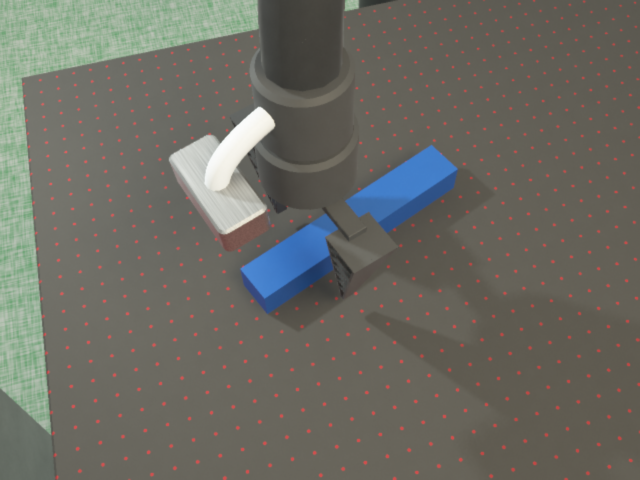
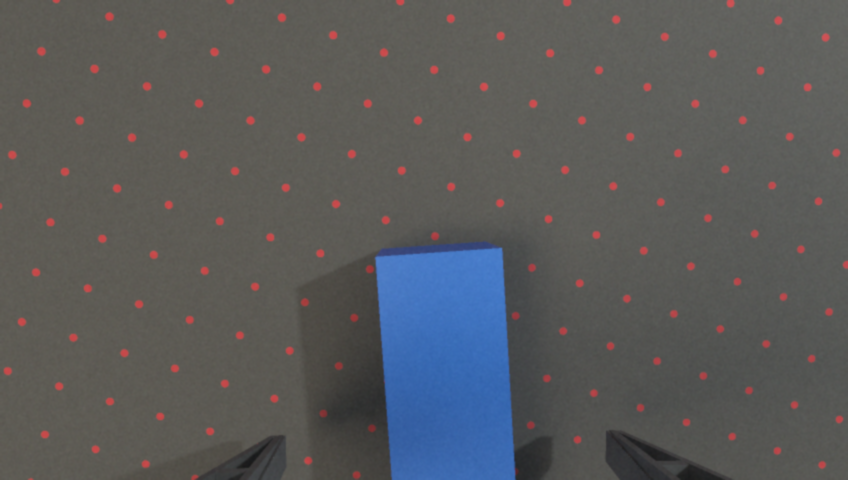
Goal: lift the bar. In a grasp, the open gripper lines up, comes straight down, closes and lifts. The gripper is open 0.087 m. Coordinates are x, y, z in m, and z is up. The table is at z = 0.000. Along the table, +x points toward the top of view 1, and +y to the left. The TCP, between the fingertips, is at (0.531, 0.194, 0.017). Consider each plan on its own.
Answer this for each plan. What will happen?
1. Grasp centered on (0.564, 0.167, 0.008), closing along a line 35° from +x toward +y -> It's held firmly, and lifts cleanly.
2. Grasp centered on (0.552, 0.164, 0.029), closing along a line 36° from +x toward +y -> The fingers miss it, and close on air.
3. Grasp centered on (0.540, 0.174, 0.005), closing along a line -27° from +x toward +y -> A finger hits the bar on the way in.
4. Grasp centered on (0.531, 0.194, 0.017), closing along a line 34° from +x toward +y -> It's held firmly, and lifts cleanly.
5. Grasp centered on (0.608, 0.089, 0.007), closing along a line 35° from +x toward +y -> It's held firmly, and lifts cleanly.
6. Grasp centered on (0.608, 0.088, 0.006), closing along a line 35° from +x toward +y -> It's held firmly, and lifts cleanly.
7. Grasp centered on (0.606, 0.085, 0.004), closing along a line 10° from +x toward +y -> It slips out as the fingers close.
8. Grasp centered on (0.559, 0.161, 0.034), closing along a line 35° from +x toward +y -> The fingers miss it, and close on air.
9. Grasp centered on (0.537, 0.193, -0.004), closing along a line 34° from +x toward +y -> A finger hits the table on the way in.
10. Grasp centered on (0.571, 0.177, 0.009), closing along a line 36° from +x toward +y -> It's held firmly, and lifts cleanly.
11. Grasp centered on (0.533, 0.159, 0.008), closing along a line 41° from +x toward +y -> It's held firmly, and lifts cleanly.
